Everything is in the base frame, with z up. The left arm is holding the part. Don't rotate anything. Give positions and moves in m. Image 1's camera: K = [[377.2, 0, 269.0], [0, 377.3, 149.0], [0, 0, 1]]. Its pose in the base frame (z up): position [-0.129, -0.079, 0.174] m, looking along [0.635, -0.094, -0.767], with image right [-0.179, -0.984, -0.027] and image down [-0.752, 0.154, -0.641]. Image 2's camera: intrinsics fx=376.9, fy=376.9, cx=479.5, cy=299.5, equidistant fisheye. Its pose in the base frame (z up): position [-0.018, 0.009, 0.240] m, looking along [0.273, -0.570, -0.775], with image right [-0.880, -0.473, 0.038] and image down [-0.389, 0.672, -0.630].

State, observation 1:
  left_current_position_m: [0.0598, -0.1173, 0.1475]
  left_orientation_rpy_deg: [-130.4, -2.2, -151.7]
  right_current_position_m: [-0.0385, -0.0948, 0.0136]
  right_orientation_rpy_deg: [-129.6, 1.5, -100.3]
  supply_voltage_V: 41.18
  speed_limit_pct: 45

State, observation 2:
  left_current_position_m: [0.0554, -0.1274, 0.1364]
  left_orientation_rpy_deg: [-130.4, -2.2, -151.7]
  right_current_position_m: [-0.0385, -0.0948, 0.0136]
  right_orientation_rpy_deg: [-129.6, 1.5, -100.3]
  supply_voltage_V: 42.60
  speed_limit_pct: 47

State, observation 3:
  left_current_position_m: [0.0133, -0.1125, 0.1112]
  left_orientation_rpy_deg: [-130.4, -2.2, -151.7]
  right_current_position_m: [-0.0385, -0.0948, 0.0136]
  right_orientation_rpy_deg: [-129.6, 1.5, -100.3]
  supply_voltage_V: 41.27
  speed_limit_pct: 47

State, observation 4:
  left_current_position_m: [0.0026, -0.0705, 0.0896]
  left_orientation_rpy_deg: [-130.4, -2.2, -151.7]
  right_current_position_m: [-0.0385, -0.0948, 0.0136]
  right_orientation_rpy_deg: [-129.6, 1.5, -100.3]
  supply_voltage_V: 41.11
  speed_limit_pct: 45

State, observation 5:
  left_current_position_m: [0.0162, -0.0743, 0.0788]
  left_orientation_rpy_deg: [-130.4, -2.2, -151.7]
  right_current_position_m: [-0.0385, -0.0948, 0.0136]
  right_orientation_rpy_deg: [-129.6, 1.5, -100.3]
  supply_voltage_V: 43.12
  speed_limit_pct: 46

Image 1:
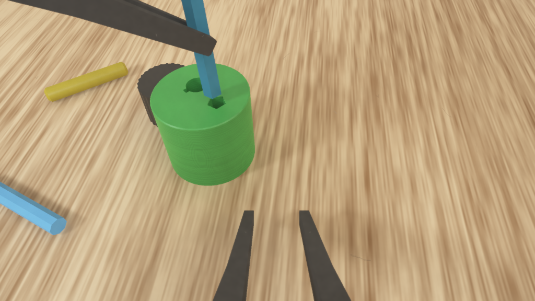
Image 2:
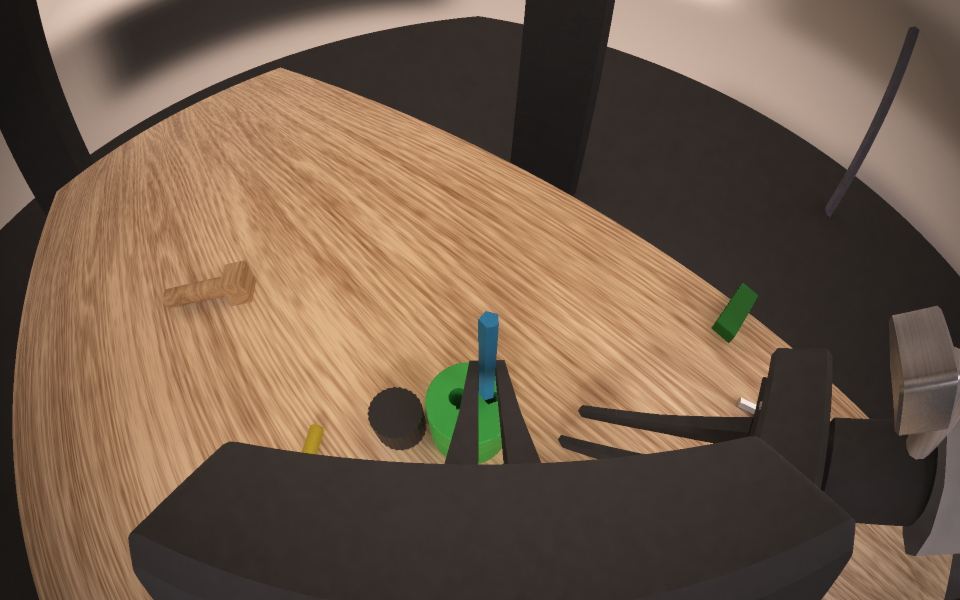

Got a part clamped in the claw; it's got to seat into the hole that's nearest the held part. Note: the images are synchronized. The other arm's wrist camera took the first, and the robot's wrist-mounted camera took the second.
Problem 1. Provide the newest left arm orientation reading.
[-130.4, -2.2, -151.7]
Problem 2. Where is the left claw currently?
[0.0162, -0.0743, 0.0788]
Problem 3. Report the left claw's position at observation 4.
[0.0026, -0.0705, 0.0896]
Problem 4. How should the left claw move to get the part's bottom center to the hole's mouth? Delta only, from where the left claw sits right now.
[-0.0019, -0.0010, -0.0042]
